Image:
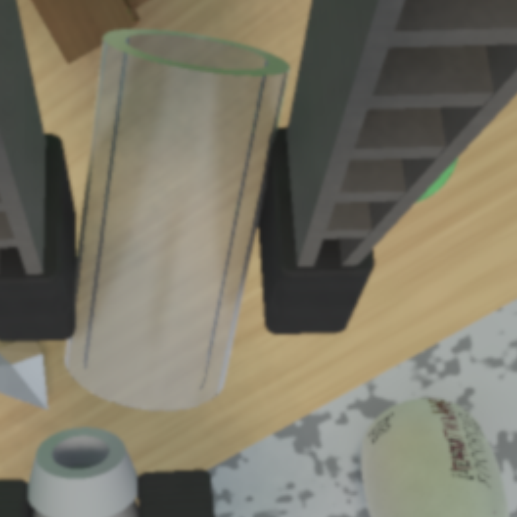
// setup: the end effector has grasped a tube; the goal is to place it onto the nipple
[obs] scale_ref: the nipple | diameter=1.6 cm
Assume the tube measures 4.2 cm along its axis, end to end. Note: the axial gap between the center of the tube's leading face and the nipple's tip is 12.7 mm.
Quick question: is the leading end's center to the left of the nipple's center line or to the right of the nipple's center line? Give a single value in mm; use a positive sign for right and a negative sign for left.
9
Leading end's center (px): (144, 368)
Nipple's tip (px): (80, 452)
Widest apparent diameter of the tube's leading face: 161 px
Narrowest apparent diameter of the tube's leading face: 77 px
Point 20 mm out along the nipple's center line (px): (70, 324)
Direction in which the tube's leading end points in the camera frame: [-0.15, 0.87, 0.46]
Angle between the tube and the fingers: 43 degrees
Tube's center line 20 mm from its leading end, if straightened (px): (139, 228)
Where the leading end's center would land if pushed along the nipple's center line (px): (148, 447)
